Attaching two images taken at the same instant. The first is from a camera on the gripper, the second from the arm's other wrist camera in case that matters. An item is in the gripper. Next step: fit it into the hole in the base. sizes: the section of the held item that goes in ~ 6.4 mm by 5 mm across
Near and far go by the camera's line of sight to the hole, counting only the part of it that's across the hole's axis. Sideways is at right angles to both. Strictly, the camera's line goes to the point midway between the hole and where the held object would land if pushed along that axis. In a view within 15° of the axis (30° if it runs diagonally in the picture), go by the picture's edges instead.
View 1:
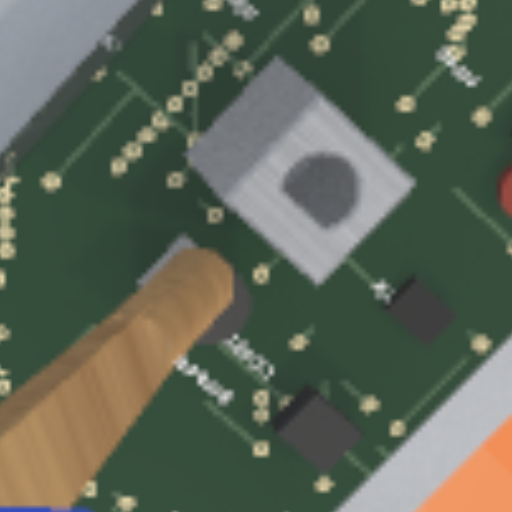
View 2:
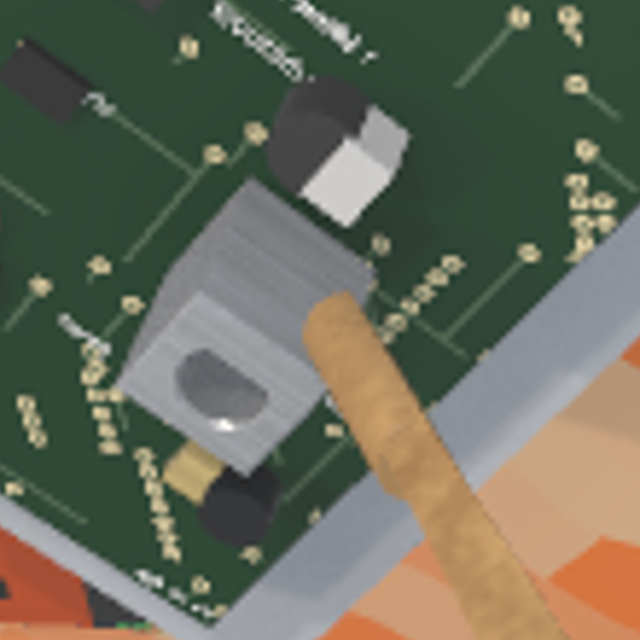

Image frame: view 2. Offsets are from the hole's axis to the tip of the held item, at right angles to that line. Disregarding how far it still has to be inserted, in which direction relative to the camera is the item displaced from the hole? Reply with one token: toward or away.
toward
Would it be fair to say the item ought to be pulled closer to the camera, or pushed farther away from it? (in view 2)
pushed
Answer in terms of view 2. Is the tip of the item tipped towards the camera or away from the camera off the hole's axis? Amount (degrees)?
Away, 15 degrees
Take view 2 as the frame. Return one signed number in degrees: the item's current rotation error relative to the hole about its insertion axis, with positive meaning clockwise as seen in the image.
26
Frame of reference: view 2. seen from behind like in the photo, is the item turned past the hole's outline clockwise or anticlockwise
clockwise
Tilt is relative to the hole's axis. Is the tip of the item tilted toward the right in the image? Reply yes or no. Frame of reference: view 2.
no
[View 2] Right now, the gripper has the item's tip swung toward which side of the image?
Left
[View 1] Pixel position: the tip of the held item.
[199, 281]
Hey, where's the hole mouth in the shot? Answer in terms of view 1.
[320, 192]
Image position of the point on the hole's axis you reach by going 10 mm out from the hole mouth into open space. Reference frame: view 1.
[352, 224]
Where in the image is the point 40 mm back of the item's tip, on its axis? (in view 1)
[33, 454]
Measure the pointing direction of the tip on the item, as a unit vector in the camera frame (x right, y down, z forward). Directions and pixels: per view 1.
[0.41, -0.38, 0.83]
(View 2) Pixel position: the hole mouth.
[222, 389]
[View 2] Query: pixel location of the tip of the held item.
[344, 328]
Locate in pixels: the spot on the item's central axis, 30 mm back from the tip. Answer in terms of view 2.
[479, 560]
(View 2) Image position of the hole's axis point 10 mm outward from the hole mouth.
[188, 470]
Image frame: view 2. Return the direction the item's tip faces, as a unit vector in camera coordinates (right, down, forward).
[-0.40, -0.61, 0.69]
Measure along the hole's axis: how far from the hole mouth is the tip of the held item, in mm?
1.7 mm
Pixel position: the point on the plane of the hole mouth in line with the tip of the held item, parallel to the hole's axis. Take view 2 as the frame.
[349, 315]
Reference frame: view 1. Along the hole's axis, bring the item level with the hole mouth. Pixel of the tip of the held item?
[195, 275]
